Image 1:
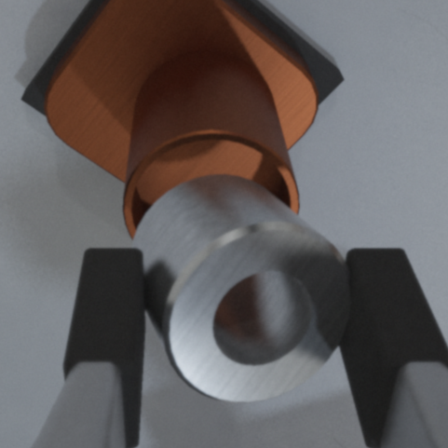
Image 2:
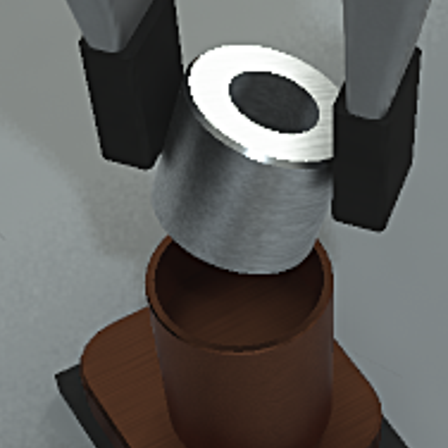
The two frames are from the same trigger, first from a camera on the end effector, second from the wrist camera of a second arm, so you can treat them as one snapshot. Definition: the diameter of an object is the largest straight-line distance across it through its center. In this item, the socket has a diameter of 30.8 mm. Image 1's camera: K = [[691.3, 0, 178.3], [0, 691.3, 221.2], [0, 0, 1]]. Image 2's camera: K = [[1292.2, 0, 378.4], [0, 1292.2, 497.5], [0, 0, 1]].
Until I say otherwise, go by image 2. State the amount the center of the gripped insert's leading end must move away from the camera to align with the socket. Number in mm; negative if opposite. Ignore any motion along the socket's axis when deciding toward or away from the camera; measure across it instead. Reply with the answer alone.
-1.4

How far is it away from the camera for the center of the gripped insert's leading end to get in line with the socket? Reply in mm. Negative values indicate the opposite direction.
-1.4

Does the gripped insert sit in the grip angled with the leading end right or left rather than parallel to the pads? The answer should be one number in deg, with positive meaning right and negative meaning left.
-15

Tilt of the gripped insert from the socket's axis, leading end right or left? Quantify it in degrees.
Left, 19 degrees

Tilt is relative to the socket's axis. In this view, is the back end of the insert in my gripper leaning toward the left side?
No

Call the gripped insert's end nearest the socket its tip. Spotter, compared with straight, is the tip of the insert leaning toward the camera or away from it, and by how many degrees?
Toward the camera, 6°
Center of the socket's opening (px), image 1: (211, 210)
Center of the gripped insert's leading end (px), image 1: (212, 254)
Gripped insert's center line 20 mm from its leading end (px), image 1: (253, 307)
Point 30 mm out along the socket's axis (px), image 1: (218, 316)
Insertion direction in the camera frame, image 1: [0.00, -0.56, 0.83]
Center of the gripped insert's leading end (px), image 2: (234, 212)
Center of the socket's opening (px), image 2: (239, 277)
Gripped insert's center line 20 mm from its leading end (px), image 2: (267, 120)
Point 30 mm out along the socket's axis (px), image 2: (228, 158)
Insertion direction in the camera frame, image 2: [-0.04, 0.49, 0.87]
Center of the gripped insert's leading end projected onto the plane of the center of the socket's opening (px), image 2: (240, 271)
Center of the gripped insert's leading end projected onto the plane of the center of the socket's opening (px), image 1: (209, 205)

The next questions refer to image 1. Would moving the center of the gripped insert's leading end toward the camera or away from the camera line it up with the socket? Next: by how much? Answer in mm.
Away, 1.4 mm

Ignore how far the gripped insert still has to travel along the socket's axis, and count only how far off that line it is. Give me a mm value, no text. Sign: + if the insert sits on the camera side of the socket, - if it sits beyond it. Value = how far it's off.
1.4

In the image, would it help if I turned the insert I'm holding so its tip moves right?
Yes

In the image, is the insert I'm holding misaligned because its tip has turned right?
No
